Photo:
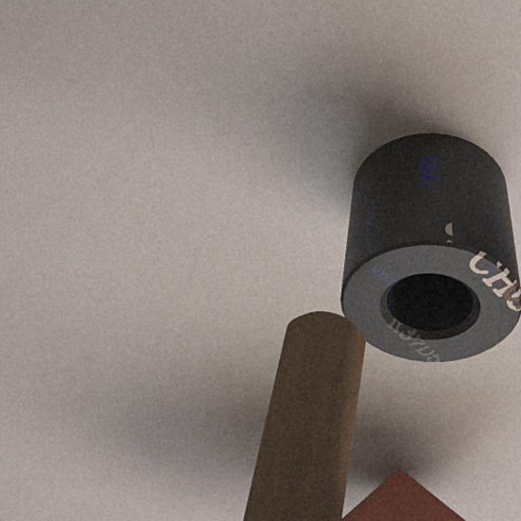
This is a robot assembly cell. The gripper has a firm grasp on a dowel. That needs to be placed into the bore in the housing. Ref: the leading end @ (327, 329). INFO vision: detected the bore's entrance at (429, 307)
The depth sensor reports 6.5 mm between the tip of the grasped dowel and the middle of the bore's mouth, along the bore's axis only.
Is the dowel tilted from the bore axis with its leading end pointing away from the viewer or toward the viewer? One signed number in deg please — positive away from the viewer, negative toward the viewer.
-6
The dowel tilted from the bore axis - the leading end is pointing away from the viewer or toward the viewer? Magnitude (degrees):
Toward, 6°
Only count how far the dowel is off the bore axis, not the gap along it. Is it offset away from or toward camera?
Toward
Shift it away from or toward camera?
Away
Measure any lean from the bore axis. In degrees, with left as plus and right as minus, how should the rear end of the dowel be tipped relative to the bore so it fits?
-3°
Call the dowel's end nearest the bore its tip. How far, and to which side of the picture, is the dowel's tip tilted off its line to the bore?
3° to the right
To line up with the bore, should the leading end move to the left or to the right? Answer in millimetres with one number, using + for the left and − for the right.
-12.1
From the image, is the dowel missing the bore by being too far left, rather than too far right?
Yes
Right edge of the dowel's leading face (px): (357, 333)
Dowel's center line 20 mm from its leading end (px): (296, 500)
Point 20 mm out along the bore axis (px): (431, 455)
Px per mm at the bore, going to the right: 8.2
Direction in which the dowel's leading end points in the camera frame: [0.18, -0.70, 0.69]
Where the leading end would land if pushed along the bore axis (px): (332, 288)
